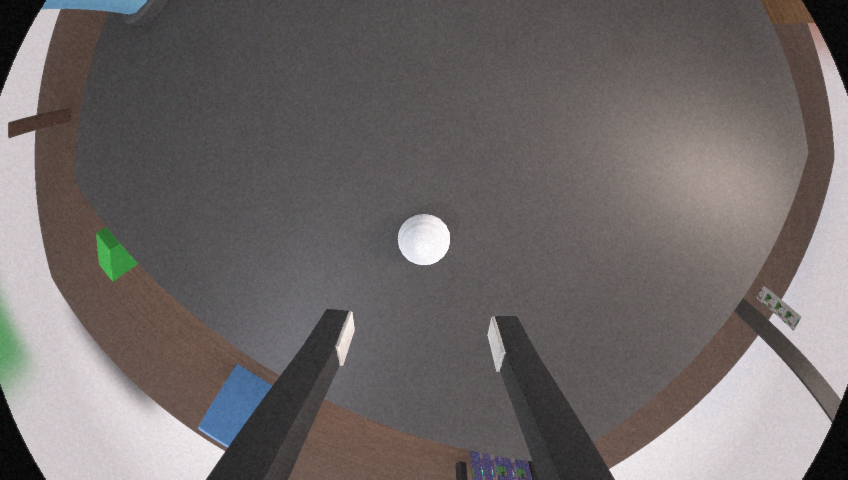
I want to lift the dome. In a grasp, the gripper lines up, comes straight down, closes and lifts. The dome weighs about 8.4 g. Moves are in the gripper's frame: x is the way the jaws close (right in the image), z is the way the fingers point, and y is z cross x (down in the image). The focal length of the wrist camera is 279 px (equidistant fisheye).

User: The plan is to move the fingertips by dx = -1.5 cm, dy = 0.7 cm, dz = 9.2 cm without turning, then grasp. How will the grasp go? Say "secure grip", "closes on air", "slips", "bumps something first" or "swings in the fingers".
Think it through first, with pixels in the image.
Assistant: Open fingertips: (364, 241) and (440, 244)
Their height above the table: 1.1 cm
Way in: a finger hits the dome at (441, 247).
Answer: bumps something first
